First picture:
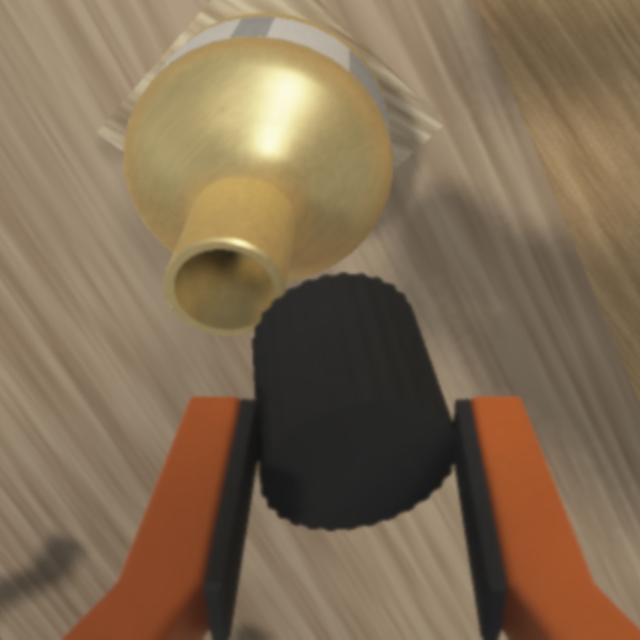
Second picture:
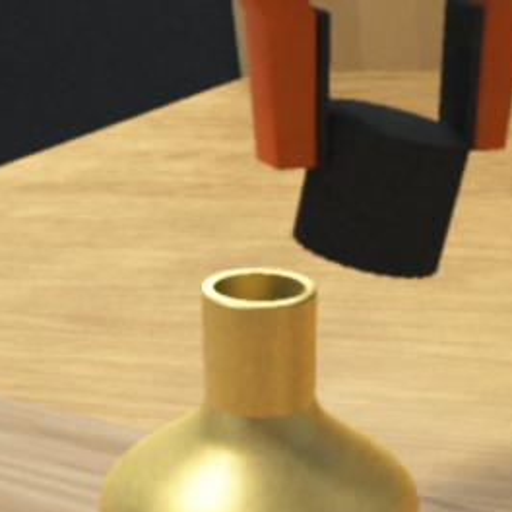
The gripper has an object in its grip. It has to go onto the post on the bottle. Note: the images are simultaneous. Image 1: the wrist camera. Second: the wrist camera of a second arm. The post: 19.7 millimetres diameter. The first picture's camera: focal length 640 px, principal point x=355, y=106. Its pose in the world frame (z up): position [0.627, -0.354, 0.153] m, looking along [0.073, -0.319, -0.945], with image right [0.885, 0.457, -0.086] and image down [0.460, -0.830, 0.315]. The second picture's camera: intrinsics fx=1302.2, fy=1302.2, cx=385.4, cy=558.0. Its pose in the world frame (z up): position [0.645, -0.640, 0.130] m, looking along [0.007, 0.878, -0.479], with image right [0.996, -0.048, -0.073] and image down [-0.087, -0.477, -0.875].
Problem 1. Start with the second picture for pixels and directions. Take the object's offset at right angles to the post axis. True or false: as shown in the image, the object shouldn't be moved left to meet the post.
False
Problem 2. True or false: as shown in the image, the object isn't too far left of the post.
True
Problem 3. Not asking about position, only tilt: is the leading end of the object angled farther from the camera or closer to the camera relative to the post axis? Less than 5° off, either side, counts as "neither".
neither
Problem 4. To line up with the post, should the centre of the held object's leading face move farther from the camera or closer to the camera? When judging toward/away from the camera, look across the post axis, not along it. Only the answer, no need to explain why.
Closer
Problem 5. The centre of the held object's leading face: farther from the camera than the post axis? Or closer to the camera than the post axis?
Farther
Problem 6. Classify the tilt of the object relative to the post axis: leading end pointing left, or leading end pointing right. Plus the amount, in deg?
12° left
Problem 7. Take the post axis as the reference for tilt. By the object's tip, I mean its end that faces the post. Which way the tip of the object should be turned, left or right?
It should be turned to the right.
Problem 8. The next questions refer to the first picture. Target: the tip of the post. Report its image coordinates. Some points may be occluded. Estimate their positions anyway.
x=224, y=290
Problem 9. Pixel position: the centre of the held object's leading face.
x=334, y=335
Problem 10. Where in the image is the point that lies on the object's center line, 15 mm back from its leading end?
x=352, y=420
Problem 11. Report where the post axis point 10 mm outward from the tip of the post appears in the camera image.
x=211, y=335
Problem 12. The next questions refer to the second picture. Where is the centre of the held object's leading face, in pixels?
x=365, y=251
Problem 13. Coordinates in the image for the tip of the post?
x=259, y=286
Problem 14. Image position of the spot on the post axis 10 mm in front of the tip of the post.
x=258, y=228
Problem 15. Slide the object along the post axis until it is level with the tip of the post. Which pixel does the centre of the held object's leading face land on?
x=364, y=281
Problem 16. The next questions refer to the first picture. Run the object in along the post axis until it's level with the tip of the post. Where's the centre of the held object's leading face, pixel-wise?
x=335, y=312
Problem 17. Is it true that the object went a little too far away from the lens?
Yes
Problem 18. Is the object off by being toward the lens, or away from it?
Away from the lens, 1.2 mm.
